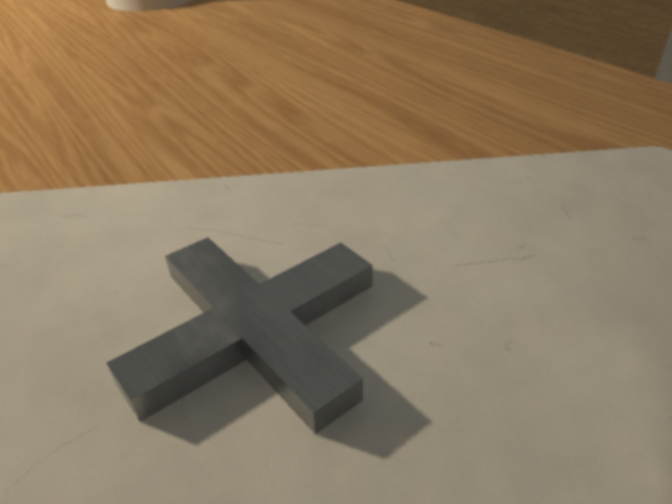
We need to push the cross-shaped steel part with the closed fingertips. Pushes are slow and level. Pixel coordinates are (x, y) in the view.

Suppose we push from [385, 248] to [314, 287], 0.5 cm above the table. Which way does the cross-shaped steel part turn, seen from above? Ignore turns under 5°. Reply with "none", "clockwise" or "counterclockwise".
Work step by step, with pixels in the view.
In the view, it goes mostly left.
The center of mass is at [253, 320].
The push's line passes through the center of mass.
Pushing left, through the center of mass, slides it with almost no turn.
Answer: none
